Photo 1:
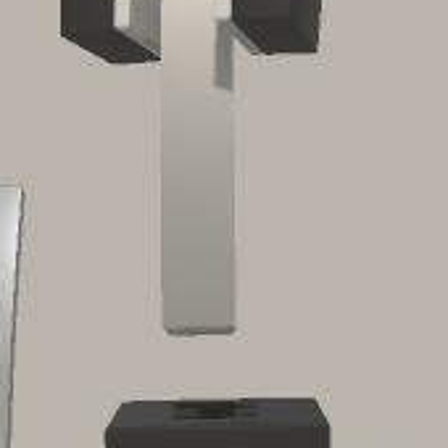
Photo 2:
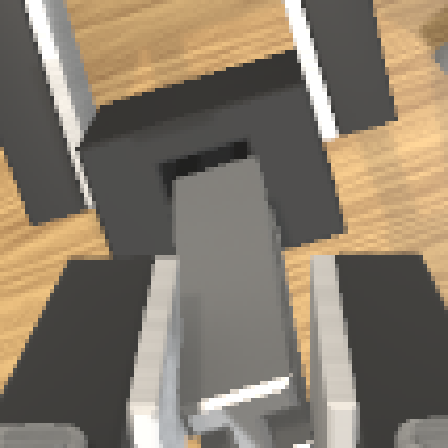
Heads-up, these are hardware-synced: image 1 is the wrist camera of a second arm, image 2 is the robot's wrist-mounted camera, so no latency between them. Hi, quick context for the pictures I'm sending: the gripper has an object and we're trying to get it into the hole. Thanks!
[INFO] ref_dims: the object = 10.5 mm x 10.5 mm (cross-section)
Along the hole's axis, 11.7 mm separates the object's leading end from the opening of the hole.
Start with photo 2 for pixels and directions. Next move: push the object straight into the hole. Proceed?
Not yet. Swing the object's rear end 3 deg left and 8 deg up in the image, pivoting on its leading end. Shift the object 1.9 mm left and 1.7 mm down in the image. Then push it straight in.
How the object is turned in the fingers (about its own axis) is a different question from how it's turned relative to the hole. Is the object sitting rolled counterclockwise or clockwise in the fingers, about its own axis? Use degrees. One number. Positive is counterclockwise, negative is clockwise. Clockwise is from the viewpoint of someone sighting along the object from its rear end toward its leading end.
+15
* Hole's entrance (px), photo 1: (216, 410)
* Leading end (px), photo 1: (200, 333)
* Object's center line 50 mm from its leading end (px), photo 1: (198, 14)
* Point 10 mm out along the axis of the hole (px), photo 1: (215, 344)
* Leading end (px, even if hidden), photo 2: (226, 202)
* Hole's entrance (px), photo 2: (214, 195)
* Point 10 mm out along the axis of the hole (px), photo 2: (212, 213)
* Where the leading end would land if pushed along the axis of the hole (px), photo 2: (228, 182)
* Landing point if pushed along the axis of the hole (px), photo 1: (201, 411)
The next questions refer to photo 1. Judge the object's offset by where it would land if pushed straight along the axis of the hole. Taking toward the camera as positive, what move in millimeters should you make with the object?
-1.1 mm
